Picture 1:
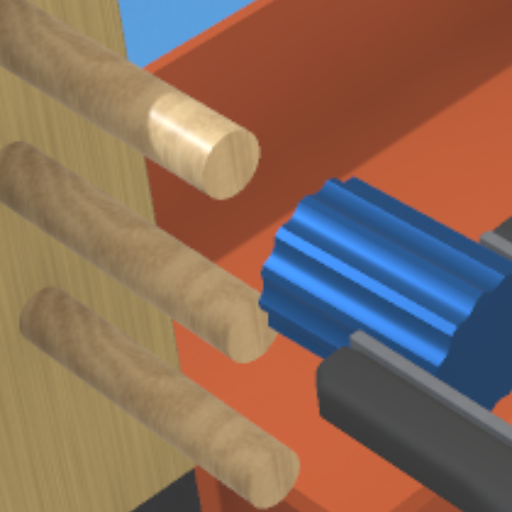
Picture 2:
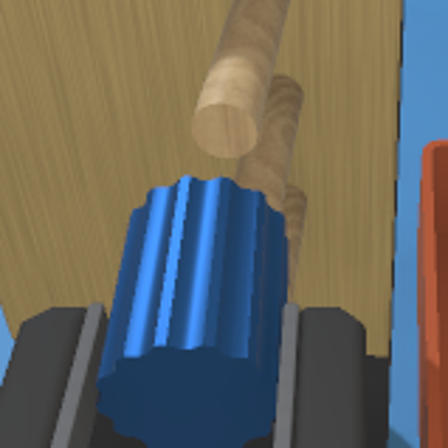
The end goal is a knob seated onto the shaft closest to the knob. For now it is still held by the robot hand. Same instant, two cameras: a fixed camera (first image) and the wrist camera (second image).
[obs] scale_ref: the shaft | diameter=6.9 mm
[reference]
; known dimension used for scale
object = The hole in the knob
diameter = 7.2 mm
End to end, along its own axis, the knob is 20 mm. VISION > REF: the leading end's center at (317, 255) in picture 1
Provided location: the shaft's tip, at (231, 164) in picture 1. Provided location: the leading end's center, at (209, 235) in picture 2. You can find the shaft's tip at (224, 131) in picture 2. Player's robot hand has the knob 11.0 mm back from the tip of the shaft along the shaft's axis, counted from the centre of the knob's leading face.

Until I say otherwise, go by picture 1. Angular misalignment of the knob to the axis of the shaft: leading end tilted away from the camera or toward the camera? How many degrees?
Toward, 6.0°
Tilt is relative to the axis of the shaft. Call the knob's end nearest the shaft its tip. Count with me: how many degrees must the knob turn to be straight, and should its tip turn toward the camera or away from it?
6.0 degrees, away from the camera.
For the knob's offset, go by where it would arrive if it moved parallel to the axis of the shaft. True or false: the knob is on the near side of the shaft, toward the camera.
False
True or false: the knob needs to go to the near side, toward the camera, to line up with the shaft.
True
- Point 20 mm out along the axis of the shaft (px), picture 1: (383, 256)
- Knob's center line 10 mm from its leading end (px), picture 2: (200, 312)
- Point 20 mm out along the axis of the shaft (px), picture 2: (186, 261)
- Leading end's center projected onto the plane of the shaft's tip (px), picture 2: (228, 167)
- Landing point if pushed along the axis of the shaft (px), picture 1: (236, 205)
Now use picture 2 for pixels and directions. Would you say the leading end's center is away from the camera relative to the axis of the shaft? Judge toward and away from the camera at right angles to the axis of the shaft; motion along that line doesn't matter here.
Yes
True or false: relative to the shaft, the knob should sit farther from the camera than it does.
False
